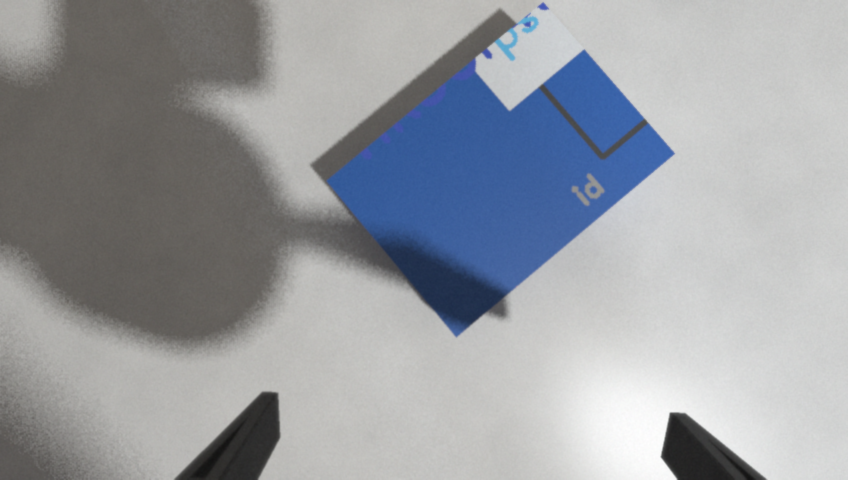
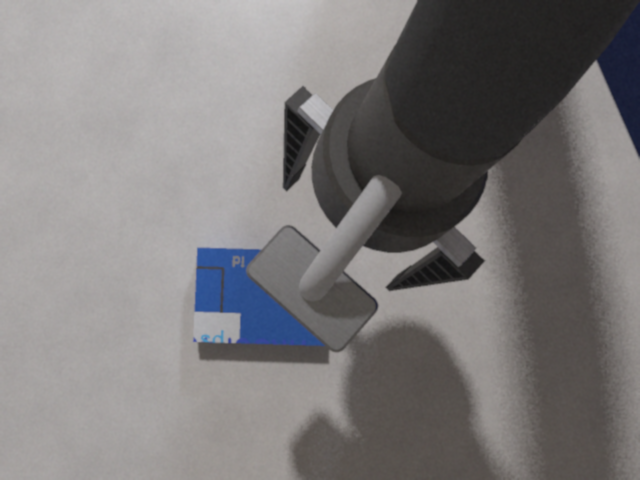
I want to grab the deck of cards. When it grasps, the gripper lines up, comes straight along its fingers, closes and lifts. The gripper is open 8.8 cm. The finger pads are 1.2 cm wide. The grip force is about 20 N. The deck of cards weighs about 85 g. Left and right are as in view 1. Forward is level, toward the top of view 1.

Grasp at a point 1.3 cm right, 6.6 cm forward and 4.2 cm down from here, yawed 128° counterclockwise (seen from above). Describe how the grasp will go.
It's held firmly, and lifts cleanly.
